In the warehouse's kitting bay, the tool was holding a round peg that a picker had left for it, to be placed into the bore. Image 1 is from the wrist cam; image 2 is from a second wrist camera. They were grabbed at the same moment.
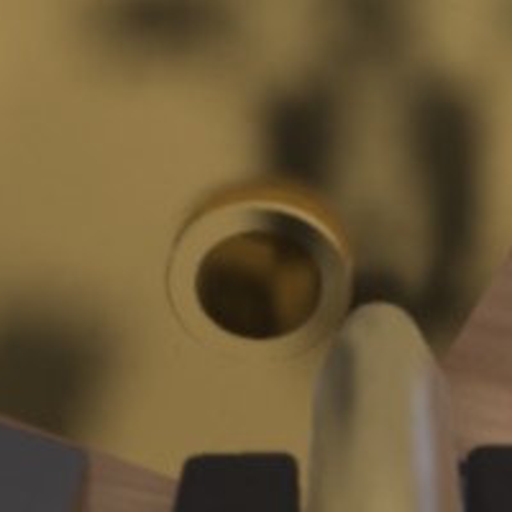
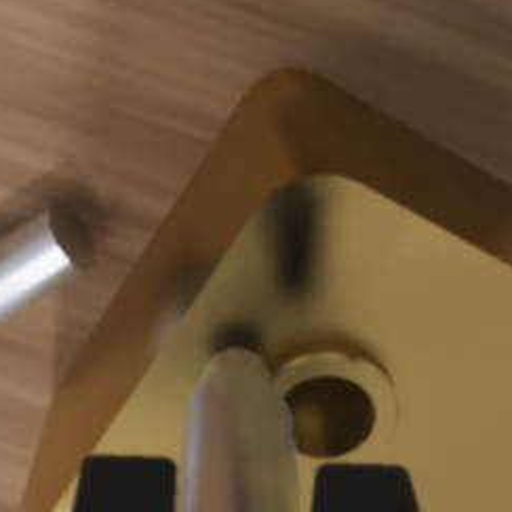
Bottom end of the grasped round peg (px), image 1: (378,335)
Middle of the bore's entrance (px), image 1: (258,286)
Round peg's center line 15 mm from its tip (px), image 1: (382,478)
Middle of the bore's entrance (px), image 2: (325,417)
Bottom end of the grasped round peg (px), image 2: (235,374)
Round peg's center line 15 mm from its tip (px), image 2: (238,493)
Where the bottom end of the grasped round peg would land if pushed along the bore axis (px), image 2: (235,373)
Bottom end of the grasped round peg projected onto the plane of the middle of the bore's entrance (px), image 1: (378,334)
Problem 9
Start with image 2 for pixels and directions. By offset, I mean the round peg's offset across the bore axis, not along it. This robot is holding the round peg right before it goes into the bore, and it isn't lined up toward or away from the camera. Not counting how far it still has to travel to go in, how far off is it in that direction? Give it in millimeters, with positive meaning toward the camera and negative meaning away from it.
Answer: +7.5 mm
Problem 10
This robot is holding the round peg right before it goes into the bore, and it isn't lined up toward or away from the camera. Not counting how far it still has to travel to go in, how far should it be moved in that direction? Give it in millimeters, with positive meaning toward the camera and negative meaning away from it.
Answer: -7.5 mm
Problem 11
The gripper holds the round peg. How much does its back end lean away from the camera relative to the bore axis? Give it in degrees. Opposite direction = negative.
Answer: 0
